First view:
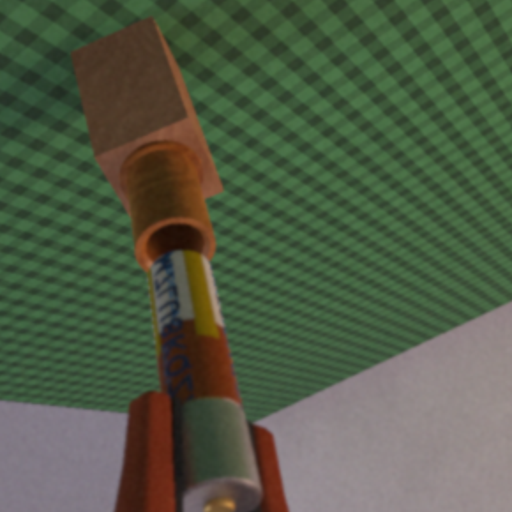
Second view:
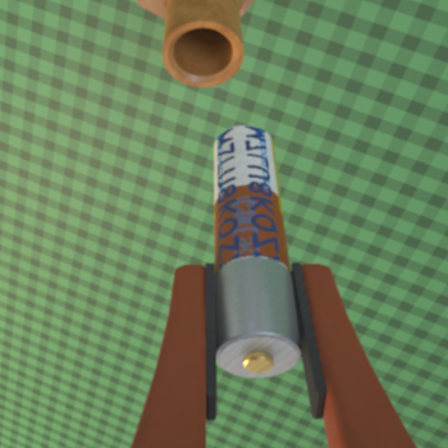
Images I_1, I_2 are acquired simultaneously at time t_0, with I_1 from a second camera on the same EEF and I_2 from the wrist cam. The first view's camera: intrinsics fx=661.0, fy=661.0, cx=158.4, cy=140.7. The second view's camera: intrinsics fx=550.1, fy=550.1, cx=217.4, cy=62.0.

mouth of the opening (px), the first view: (175, 249)
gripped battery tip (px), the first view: (179, 272)
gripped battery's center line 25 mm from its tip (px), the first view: (195, 369)
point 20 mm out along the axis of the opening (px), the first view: (187, 306)
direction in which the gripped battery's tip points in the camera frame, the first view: [-0.10, -0.57, 0.81]
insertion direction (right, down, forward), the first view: [-0.11, -0.54, 0.83]
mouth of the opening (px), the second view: (202, 55)
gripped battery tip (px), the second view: (243, 146)
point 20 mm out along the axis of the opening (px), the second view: (202, 106)
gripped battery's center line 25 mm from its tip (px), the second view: (249, 232)
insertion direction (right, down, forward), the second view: [-0.02, -0.60, 0.80]
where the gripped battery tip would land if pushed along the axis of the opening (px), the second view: (239, 86)
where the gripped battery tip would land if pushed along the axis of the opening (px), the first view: (166, 207)

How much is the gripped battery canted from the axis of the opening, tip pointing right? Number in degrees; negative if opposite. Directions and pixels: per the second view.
0

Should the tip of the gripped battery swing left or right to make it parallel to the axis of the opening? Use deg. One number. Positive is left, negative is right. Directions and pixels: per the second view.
0

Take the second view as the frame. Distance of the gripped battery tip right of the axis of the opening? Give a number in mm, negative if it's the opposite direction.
9.3

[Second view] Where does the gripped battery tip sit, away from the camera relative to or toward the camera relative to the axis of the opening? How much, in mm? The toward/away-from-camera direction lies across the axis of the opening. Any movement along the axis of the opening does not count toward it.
10.7 mm away

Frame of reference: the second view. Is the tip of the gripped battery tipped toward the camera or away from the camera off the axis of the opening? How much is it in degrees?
2 deg away

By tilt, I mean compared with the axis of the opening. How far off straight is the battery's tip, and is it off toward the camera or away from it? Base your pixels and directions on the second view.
2°, away from the camera
